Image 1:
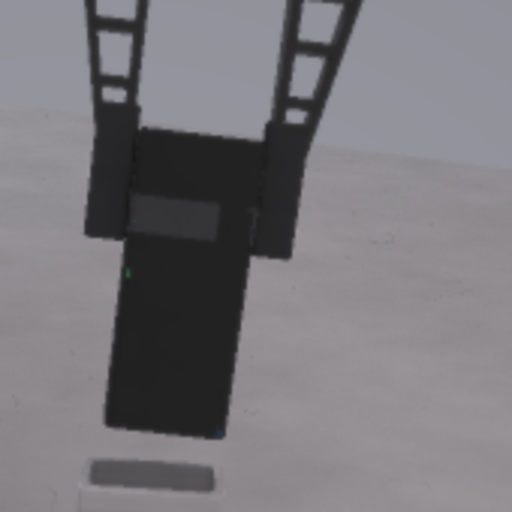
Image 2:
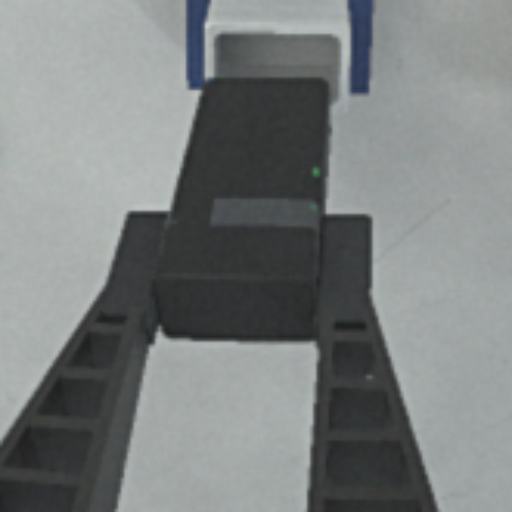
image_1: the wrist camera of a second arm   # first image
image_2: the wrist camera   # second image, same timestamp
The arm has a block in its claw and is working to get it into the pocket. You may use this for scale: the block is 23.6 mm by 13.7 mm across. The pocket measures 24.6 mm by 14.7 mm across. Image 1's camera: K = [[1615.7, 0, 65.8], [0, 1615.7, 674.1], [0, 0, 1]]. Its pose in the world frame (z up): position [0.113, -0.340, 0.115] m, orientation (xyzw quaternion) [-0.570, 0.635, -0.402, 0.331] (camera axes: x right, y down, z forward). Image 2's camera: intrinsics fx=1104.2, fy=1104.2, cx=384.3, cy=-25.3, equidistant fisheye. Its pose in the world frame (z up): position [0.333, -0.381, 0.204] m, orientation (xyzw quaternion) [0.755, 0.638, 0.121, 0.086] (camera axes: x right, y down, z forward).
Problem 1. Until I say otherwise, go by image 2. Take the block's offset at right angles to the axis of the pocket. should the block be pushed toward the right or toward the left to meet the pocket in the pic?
toward the right

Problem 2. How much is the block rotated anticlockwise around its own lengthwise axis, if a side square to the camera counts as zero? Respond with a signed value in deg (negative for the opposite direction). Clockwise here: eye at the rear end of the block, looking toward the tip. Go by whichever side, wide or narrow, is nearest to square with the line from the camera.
11

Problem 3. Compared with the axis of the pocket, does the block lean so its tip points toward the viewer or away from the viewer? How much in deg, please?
Toward, 10°

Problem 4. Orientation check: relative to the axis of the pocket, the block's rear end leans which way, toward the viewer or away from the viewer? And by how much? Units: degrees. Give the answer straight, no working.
Away, 10°

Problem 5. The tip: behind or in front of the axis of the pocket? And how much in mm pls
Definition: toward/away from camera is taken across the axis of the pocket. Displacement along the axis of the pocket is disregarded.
Behind, 4.6 mm

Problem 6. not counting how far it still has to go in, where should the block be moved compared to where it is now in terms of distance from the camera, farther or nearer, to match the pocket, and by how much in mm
nearer, 4.6 mm
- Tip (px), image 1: [162, 429]
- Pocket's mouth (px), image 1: [152, 475]
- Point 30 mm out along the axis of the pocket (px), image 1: [161, 325]
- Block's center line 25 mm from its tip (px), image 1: [179, 299]
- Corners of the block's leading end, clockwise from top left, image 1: [105, 417], [217, 430], [222, 440], [106, 427]
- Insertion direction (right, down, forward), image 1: [-0.04, 0.89, 0.46]
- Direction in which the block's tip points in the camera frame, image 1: [-0.11, 0.95, 0.30]
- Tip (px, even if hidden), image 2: [267, 107]
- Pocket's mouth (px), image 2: [277, 69]
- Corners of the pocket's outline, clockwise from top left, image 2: [213, 31], [342, 34], [339, 105], [213, 102]
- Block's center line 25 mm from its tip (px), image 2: [254, 188]
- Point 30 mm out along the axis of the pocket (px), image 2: [273, 134]
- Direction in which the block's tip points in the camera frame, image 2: [0.00, -0.44, 0.90]
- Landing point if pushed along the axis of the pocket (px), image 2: [268, 90]
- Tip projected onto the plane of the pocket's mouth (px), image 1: [160, 468]
